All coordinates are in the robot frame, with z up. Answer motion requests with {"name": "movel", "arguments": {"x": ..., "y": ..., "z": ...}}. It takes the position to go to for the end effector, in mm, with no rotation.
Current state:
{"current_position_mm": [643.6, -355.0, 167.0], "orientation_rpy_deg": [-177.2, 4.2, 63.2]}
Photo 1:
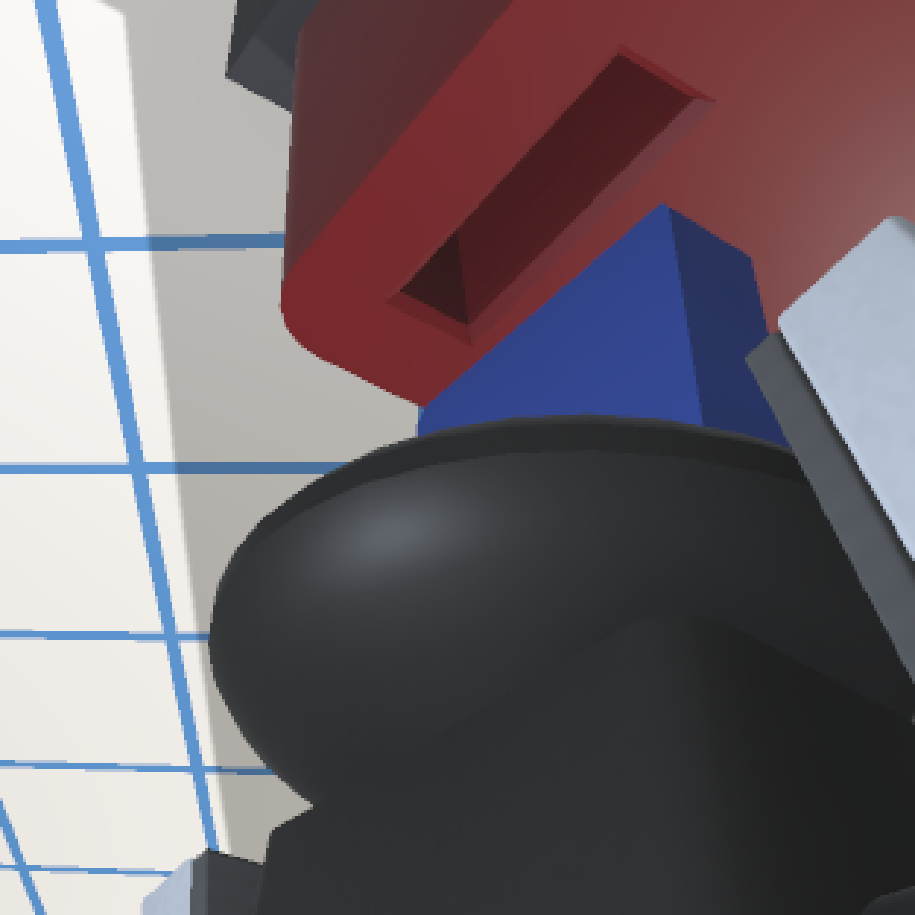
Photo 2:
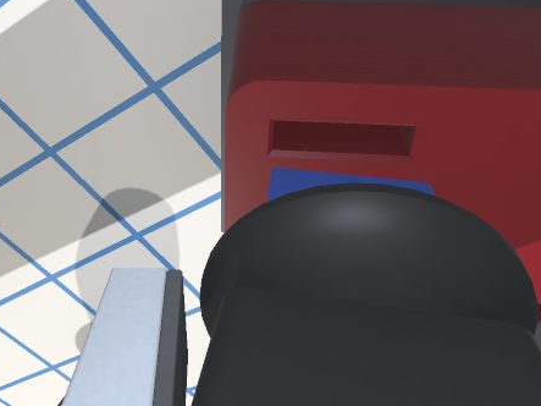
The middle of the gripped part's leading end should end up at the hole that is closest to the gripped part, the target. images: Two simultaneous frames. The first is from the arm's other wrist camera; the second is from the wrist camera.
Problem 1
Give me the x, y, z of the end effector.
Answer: [643.6, -355.0, 167.0]

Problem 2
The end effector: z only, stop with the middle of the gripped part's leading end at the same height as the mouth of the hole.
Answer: {"name": "movel", "arguments": {"x": 643.6, "y": -355.0, "z": 154.5}}
